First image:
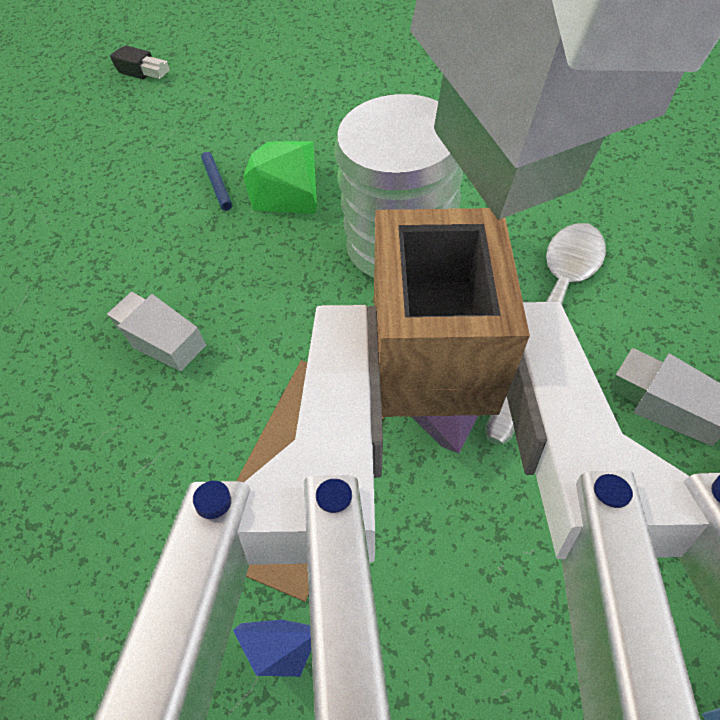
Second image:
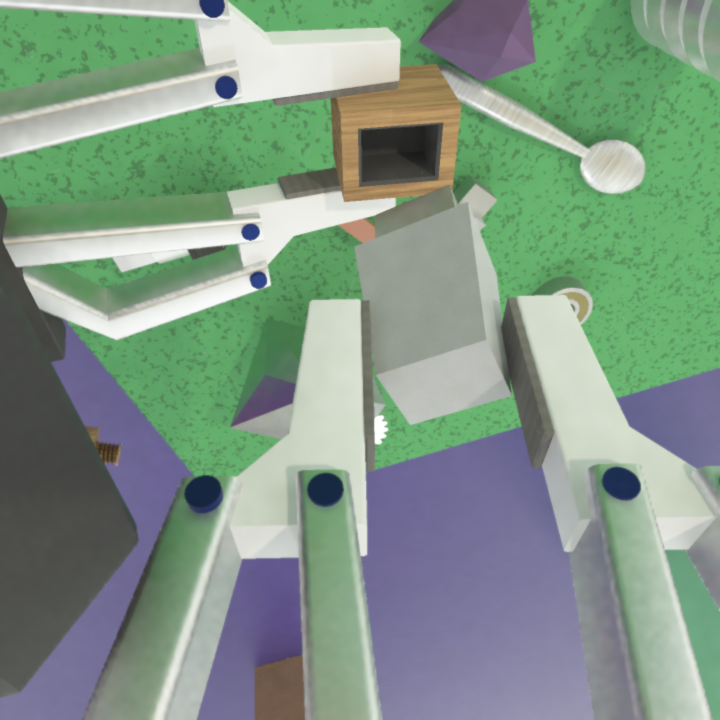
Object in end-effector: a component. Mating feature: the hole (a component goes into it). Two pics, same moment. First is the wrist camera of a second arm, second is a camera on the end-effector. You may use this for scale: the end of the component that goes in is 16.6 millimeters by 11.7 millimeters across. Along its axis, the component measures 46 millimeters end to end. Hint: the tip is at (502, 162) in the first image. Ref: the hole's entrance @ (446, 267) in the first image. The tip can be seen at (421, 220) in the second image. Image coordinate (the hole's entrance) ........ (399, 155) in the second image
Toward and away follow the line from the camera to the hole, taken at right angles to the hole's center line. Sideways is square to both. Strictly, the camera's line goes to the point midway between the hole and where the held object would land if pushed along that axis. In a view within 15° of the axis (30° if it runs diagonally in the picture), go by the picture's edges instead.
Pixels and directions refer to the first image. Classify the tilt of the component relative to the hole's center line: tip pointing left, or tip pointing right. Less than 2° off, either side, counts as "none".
left

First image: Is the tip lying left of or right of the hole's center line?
right

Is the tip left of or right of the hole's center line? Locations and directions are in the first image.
right

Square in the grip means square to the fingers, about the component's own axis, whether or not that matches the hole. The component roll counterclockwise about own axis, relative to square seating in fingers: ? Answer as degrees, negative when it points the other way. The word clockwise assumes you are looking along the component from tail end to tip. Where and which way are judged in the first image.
25

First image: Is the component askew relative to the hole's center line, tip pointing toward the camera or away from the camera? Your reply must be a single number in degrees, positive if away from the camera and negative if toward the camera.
6

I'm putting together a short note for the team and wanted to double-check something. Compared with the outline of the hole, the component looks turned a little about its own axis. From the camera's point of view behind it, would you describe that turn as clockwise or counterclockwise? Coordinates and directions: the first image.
Counterclockwise

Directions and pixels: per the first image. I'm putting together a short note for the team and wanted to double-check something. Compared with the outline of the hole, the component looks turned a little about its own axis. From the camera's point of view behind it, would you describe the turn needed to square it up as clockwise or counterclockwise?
Clockwise

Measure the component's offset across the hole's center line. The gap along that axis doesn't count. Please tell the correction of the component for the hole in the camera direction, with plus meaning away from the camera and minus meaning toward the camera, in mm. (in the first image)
-2.5 mm

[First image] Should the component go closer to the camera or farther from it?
Closer

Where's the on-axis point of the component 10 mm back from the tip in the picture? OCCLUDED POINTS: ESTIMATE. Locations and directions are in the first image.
(523, 97)

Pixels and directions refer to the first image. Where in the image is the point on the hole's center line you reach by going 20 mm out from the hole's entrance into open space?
(464, 160)

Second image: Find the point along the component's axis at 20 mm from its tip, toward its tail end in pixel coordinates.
(430, 282)

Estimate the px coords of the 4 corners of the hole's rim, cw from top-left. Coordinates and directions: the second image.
(361, 131), (439, 125), (435, 177), (362, 183)

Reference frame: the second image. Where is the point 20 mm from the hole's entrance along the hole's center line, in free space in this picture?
(418, 202)

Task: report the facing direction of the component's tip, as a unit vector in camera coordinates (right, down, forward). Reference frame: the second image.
[-0.02, -0.74, 0.68]

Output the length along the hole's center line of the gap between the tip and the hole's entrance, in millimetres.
18.7

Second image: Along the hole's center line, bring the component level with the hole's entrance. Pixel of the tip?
(404, 176)

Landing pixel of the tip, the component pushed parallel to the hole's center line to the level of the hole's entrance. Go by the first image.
(479, 261)
